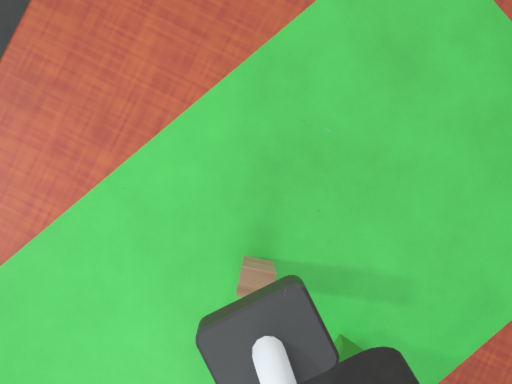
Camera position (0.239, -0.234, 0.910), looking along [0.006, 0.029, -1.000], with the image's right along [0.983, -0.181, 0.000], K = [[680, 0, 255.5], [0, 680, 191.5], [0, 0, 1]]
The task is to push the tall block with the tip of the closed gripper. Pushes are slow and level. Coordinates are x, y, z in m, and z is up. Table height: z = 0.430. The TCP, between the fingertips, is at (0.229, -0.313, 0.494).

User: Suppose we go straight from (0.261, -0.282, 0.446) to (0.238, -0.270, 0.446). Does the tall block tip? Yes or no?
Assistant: No
